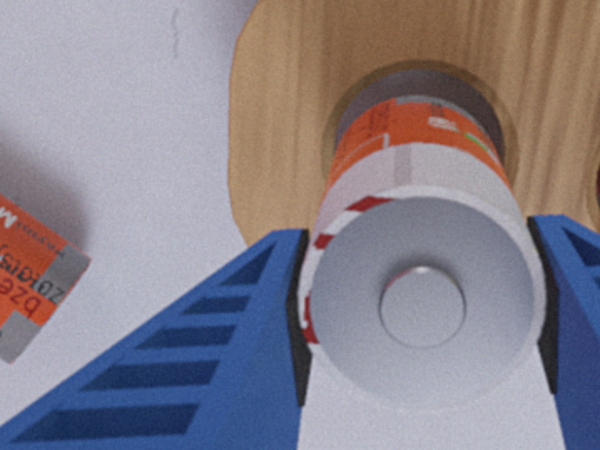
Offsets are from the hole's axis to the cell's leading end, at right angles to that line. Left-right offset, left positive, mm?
0.9 mm

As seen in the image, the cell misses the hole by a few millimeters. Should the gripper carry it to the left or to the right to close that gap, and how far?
To the right, 0.9 mm

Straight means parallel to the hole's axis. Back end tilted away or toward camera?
toward

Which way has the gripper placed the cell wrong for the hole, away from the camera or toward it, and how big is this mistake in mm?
Away from the camera, 0.8 mm.

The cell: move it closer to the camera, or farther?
Closer

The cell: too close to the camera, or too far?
Too far
